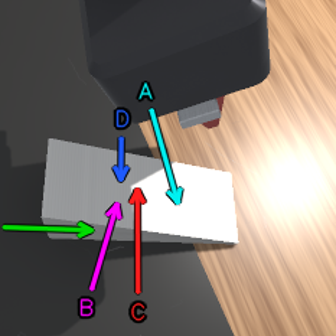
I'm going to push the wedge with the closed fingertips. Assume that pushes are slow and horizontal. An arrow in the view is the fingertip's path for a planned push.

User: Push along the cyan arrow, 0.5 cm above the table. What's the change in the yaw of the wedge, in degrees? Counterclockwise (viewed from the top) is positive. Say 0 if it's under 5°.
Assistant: -33
